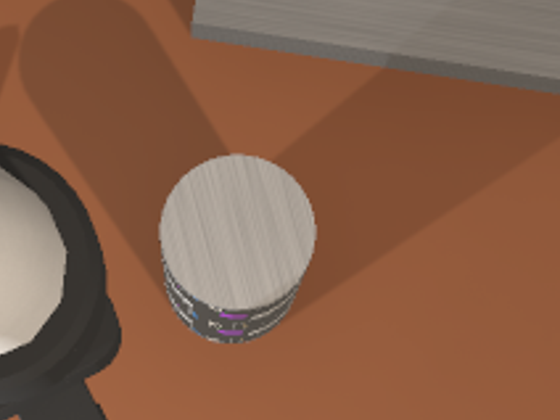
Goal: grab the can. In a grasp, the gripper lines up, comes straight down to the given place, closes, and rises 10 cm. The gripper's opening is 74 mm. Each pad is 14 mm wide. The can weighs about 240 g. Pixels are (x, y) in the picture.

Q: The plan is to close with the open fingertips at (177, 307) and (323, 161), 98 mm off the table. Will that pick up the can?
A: Yes.
